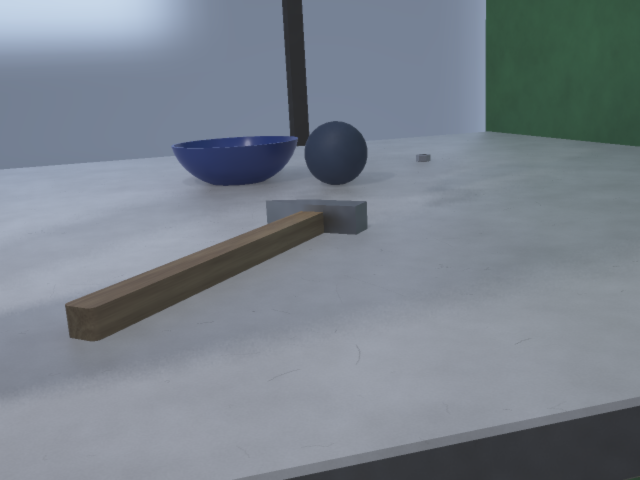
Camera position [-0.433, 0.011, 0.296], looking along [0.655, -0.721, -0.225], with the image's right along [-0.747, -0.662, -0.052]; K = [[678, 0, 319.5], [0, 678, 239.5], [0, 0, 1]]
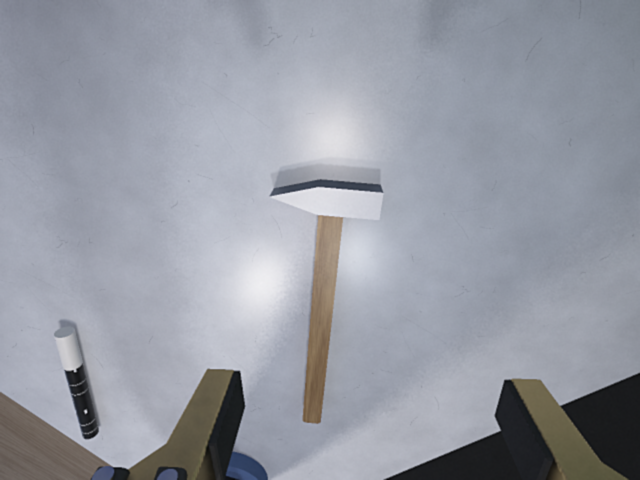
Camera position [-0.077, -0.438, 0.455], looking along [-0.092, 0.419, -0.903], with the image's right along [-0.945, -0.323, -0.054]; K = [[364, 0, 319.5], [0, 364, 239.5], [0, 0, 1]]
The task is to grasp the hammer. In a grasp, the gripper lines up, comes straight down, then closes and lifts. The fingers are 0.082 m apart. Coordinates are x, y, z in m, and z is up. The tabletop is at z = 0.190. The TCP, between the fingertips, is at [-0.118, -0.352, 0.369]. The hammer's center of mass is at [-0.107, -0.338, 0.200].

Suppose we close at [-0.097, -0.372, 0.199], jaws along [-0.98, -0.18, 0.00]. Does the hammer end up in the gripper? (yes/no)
no
